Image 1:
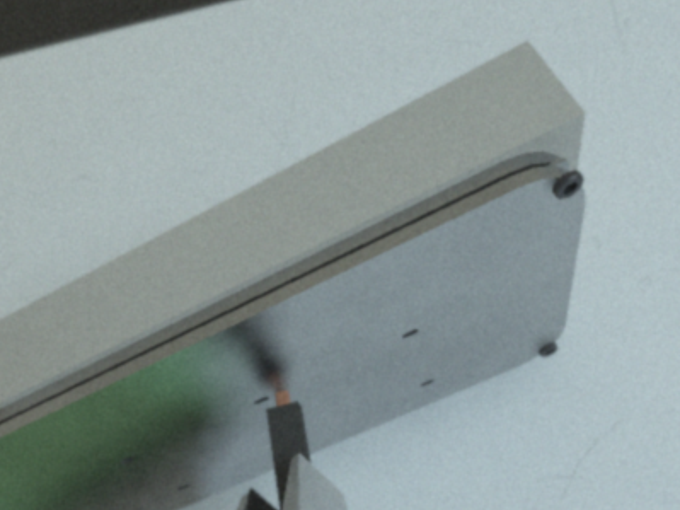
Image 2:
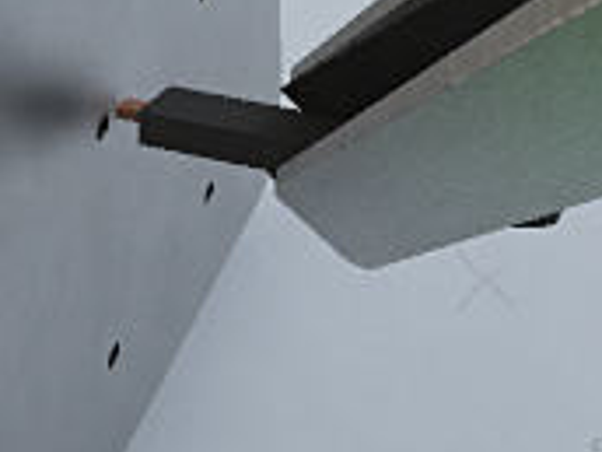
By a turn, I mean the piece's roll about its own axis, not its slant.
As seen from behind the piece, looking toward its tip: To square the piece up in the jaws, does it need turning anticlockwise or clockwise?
anticlockwise
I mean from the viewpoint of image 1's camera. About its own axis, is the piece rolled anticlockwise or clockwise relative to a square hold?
clockwise
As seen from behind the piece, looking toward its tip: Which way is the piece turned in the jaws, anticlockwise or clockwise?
clockwise
